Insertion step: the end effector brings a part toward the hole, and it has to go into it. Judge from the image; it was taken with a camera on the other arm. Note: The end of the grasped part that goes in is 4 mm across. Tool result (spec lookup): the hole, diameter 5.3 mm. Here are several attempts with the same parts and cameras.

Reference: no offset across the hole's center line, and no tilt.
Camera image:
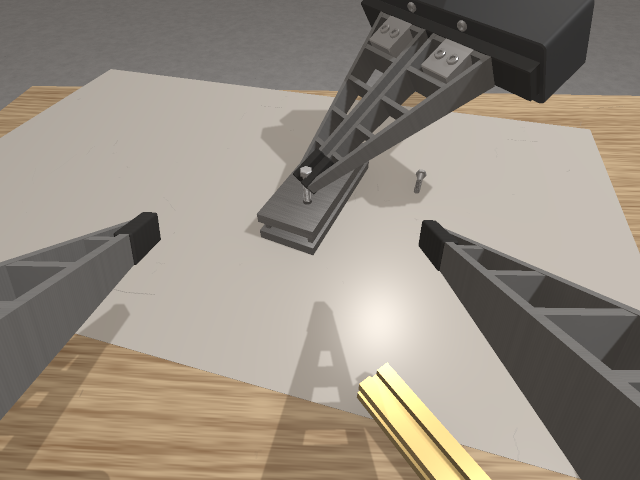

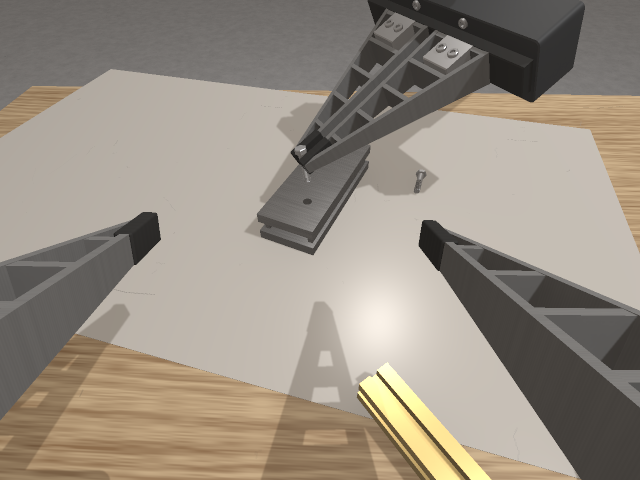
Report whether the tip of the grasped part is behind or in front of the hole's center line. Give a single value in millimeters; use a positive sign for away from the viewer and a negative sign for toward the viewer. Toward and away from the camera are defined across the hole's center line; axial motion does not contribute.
10
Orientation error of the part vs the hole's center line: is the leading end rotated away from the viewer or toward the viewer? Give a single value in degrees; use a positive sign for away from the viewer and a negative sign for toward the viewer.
-4.9
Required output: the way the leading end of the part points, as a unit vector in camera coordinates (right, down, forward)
[0.17, 0.71, 0.68]

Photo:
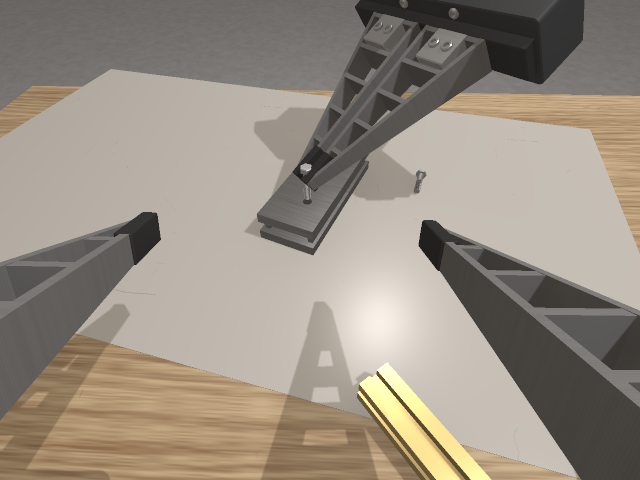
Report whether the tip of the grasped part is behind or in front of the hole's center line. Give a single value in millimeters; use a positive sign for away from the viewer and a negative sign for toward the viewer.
0
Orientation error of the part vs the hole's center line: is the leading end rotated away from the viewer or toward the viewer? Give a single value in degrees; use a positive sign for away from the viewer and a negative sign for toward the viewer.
0.1
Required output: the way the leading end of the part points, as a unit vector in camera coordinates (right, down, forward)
[0.00, 0.66, 0.75]

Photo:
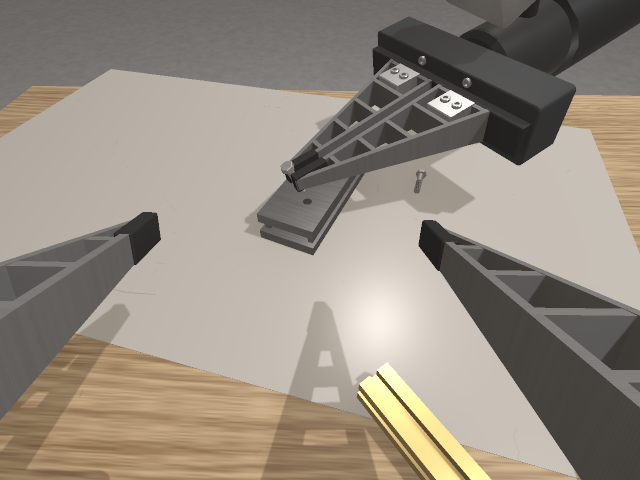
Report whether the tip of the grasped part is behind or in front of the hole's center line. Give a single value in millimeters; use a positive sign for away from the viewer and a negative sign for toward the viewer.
-3
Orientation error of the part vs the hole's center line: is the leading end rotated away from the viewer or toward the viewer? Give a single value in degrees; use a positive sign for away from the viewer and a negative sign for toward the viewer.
11.8
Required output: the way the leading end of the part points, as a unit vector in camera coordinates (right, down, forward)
[0.35, 0.44, 0.82]

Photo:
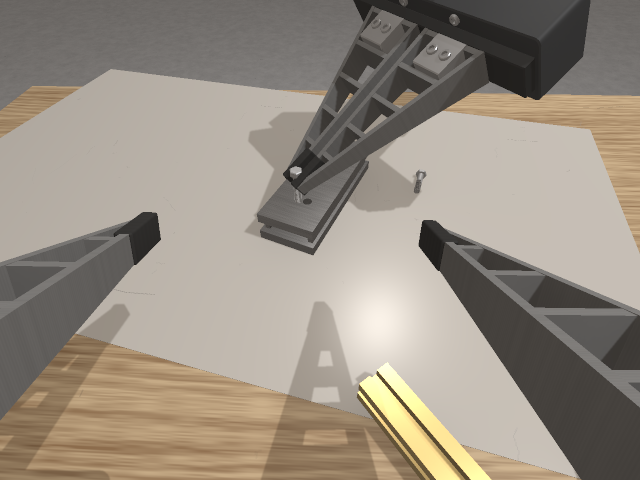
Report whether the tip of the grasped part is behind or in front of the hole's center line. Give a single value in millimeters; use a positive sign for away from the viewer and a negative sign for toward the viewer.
-4
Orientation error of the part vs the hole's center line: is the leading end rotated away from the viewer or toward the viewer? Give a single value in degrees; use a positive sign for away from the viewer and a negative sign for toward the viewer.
0.5
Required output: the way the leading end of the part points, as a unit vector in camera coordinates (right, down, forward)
[0.01, 0.66, 0.75]

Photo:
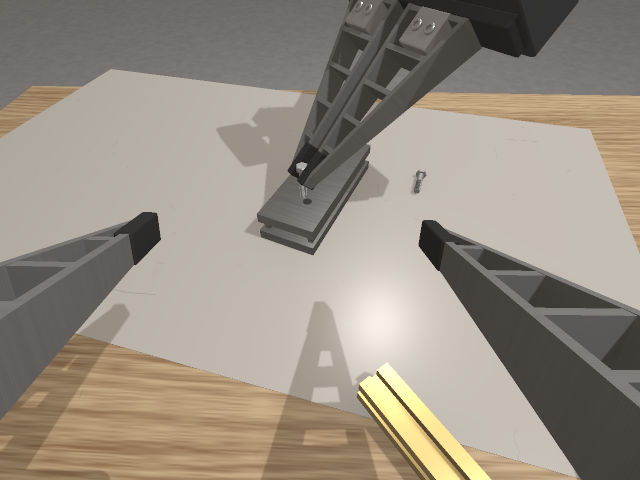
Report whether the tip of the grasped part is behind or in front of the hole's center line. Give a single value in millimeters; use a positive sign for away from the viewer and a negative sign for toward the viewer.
4
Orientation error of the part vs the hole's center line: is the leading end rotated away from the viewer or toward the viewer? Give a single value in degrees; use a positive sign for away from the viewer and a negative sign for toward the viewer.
0.1
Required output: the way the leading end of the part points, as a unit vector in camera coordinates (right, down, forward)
[0.01, 0.66, 0.75]
